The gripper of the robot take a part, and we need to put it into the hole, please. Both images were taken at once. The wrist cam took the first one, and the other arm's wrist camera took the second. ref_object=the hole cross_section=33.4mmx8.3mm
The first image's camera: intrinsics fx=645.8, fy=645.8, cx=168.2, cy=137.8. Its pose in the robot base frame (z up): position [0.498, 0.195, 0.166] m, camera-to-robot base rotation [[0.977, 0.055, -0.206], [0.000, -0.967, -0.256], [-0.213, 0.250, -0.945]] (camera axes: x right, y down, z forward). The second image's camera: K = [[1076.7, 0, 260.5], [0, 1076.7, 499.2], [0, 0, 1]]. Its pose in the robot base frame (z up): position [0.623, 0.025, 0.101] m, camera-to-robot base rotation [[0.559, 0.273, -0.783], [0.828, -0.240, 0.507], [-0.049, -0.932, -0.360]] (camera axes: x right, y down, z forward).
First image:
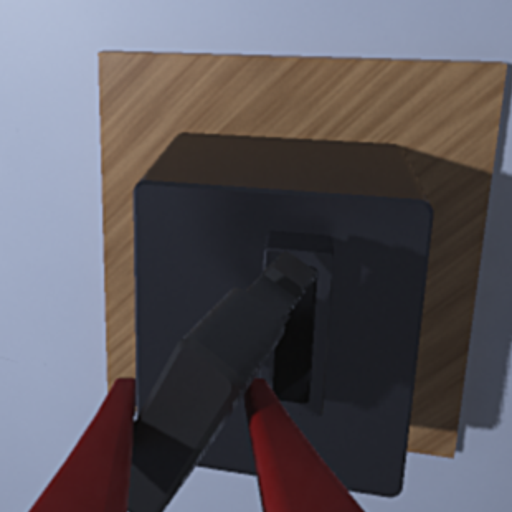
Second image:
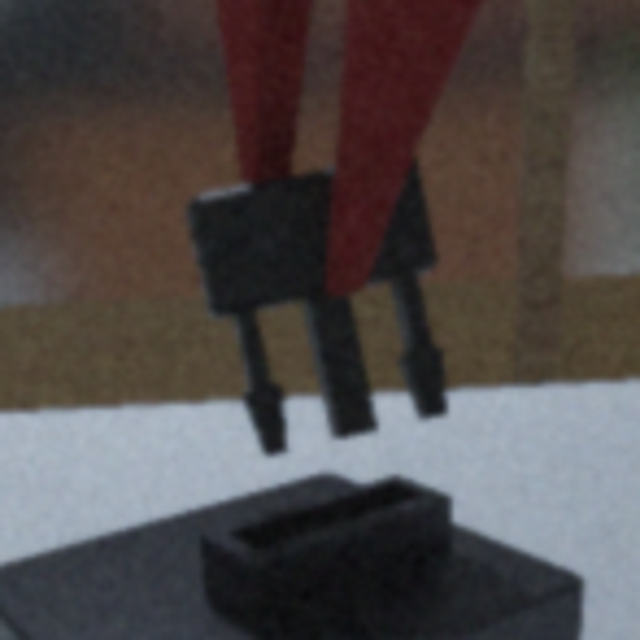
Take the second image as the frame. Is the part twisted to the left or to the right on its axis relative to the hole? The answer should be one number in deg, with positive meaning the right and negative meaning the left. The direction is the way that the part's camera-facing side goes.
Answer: -25.3
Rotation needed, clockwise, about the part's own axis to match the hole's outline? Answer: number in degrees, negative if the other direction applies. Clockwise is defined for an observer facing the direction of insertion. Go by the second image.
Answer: -25.3
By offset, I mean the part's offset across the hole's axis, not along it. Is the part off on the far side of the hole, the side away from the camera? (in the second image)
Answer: Yes
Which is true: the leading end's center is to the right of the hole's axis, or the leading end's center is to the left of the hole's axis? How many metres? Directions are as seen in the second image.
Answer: right, 0.0043 m
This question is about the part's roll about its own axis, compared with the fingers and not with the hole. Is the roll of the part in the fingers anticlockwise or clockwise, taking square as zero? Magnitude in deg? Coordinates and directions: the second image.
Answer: clockwise, 25.1°
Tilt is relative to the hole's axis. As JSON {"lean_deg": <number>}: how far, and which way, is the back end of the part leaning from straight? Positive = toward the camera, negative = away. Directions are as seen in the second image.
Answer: {"lean_deg": -14.1}
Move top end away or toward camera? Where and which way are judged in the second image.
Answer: toward
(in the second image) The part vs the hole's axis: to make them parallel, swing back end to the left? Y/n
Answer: no
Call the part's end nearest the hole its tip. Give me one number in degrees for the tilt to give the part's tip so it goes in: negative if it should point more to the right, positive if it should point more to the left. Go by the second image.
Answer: +11.1°
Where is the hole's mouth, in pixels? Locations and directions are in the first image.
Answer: (294, 335)
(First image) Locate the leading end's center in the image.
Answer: (267, 314)
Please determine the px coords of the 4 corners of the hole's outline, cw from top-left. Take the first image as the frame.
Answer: (278, 263), (318, 266), (309, 404), (271, 399)
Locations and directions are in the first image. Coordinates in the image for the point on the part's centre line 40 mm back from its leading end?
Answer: (167, 436)
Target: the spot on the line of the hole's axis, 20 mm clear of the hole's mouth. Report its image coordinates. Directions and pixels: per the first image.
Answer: (291, 393)
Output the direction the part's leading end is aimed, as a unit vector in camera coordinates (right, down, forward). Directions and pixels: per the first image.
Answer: [0.50, -0.23, 0.83]
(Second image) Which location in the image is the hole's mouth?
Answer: (329, 513)
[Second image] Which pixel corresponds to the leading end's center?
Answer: (355, 435)
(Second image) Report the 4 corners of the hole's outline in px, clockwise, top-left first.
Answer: (224, 532), (394, 481), (428, 494), (255, 549)
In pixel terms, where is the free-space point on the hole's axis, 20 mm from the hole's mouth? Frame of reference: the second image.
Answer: (326, 388)
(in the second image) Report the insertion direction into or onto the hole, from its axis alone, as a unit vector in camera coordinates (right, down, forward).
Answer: [0.05, 0.93, 0.36]
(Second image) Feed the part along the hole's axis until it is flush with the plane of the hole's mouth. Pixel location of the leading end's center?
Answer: (356, 489)
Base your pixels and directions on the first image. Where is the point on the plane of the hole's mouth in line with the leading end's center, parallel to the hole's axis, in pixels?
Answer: (270, 292)
